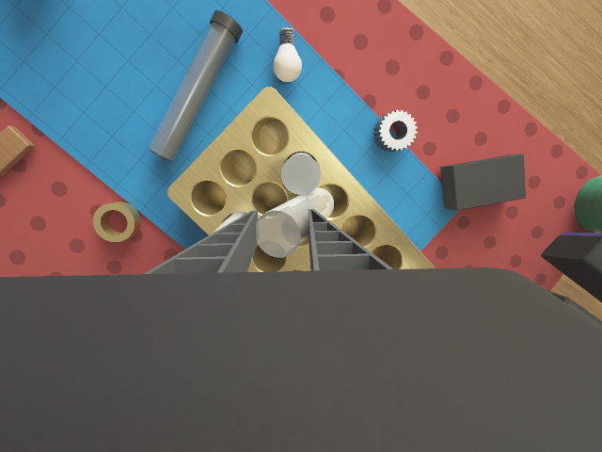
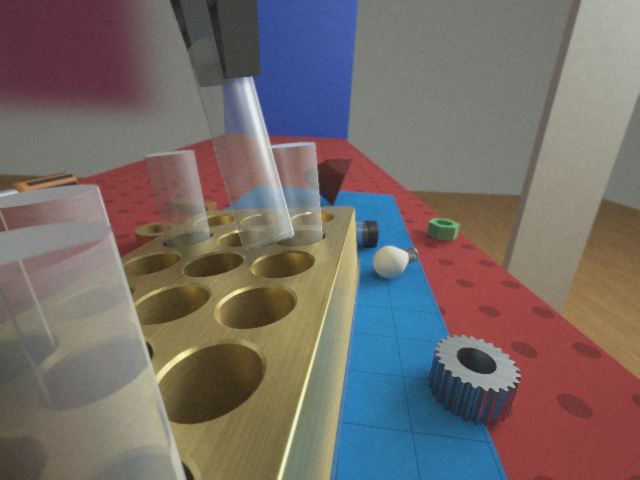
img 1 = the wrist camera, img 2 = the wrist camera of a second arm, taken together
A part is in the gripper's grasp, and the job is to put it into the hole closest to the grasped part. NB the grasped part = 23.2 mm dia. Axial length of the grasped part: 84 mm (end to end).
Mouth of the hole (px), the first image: (330, 201)
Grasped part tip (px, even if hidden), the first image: (318, 203)
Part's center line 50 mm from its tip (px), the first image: (298, 218)
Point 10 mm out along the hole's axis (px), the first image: (331, 203)
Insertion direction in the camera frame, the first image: [0.00, -0.24, 0.97]
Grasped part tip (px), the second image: (269, 242)
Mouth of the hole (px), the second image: (282, 262)
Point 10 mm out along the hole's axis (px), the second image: (280, 241)
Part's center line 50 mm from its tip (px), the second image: (238, 131)
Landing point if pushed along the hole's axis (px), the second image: (271, 257)
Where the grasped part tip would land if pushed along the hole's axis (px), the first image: (318, 202)

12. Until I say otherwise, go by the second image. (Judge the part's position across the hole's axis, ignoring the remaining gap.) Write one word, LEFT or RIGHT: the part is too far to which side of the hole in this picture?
LEFT

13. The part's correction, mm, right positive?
5 mm

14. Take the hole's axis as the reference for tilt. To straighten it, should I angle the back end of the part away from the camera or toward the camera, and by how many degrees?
Toward the camera, 15 degrees

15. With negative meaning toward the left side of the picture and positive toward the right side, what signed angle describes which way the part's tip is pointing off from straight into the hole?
+8°

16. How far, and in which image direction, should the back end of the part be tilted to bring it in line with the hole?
8° to the right

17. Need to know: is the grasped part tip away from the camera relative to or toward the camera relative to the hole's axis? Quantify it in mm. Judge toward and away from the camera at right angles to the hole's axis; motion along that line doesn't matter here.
Away, 8 mm

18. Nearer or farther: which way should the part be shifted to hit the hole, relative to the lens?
Nearer

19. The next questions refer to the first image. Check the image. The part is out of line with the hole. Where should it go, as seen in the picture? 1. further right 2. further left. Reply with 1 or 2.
1
